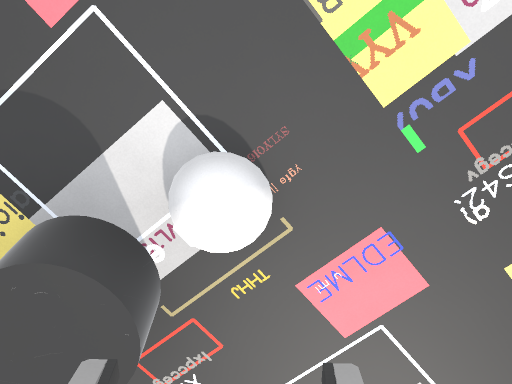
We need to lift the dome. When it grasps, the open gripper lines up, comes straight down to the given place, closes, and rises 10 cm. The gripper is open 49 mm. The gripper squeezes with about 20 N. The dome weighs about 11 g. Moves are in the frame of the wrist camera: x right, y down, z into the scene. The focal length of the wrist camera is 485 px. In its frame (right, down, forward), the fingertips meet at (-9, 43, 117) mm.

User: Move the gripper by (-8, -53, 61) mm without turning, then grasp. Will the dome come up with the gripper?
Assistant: No

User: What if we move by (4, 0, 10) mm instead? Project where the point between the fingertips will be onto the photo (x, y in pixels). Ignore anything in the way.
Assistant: (238, 354)

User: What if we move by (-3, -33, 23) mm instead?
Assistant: (217, 226)

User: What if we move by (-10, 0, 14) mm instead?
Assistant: (187, 348)

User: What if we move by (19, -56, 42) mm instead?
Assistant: (288, 152)

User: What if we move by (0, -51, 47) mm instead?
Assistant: (230, 167)

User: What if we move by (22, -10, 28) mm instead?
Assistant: (299, 301)
